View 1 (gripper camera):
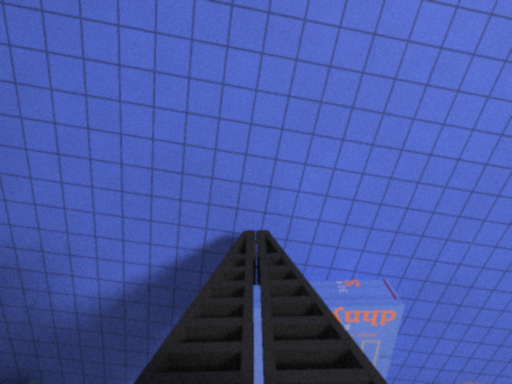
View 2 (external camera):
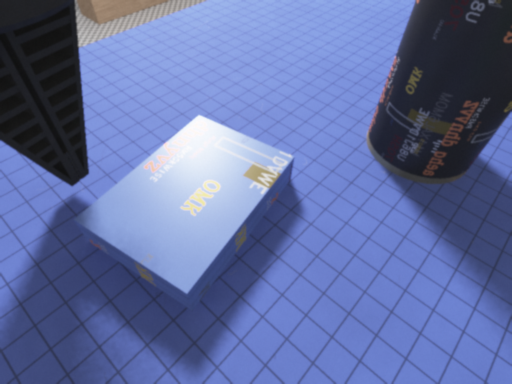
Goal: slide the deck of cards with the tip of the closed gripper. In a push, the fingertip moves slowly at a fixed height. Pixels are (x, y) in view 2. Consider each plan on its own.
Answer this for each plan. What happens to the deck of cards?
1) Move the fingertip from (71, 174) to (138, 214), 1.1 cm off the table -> It slides, and turns counterclockwise by about 15° (seen from above).
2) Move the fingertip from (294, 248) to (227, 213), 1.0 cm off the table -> It slides along with almost no turn.
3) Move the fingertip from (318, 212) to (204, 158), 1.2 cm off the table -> It slides, and turns counterclockwise by about 40° (seen from above).
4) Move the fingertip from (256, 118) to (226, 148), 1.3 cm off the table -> It slides along with almost no turn.
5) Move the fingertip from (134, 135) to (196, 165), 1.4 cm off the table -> It slides, and turns clockwise by about 10° (seen from above).
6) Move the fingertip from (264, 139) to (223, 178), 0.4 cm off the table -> It slides along with almost no turn.
